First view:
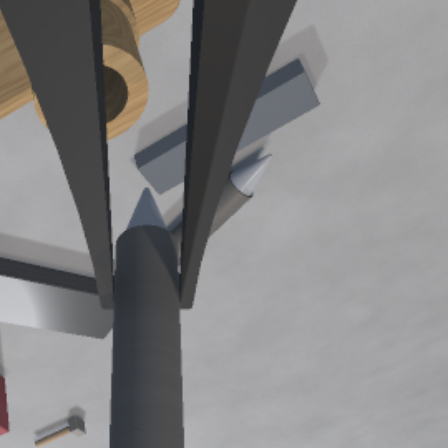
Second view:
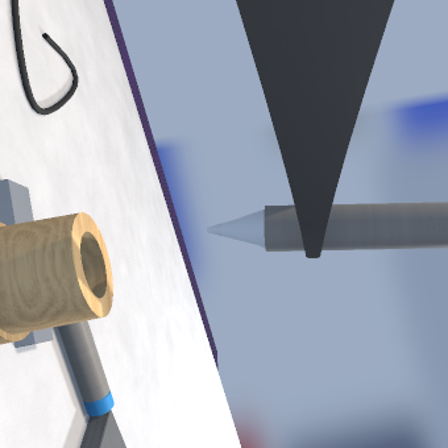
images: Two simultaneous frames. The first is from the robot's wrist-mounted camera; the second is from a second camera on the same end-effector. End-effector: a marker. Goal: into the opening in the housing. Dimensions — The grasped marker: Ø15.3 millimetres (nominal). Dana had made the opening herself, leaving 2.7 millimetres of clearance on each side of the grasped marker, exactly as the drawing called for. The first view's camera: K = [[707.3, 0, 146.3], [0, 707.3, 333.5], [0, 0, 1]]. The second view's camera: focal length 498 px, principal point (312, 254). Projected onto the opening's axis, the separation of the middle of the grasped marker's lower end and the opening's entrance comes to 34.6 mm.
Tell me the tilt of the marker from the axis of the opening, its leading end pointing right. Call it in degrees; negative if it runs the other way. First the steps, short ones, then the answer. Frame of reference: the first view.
Leading end at (146, 189)
50 mm back along its center line: (146, 351)
If it were straight, that would be at (189, 345)
The difference has a component of 42.6 px left
At about 4.52 px/mm, that's 42.6 / 4.52 = 9.4 mm
Its back end leans asin(9.4 / 50) = 11° that way, so its leading end points right
=> 11

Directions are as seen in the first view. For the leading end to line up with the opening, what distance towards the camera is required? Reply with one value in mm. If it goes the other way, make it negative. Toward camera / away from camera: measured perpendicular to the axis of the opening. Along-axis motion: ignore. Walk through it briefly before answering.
The first view: leading end at (146, 189), opening at (92, 96)
The second view: leading end at (207, 229), opening at (94, 264)
Let g be the gap along the axis, d the offset away from the first view's camera, and s the offset to the right in the first view
s ≈ 8.2 mm
In the first view it looks 25.4 mm out along the axis: 0.6 g + 0.8 d - 0.03 s = 25.4
In the second view it looks 35.8 mm out along the axis: 0.95 g + 0.27 d + 0.14 s = 35.8
Solving: g = 34.8 mm, d = 6.0 mm
=> 6.0

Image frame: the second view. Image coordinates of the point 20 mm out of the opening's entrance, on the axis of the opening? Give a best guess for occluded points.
(160, 252)

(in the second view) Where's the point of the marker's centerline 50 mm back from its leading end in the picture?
(358, 226)

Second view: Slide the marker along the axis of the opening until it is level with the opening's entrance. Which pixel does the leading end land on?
(100, 249)

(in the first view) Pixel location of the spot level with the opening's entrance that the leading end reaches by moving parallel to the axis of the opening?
(124, 107)

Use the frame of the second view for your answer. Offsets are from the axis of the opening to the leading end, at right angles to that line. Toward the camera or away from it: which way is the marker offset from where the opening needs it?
Away
